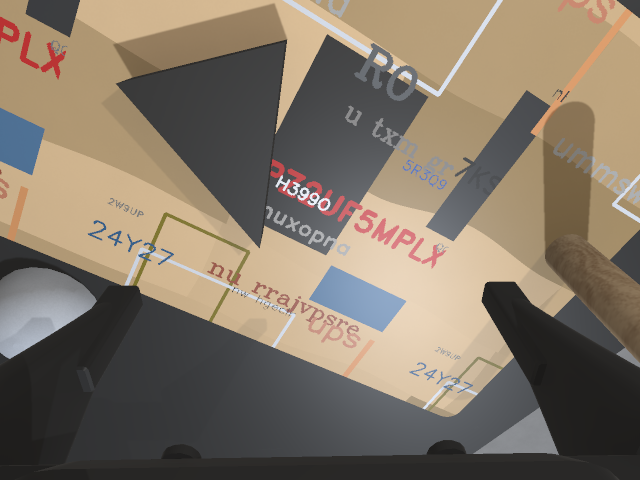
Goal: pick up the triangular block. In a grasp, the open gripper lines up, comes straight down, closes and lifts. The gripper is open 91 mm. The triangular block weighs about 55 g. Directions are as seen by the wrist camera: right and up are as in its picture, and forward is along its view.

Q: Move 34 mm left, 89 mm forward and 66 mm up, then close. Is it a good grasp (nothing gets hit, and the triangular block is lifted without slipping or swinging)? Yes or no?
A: Yes
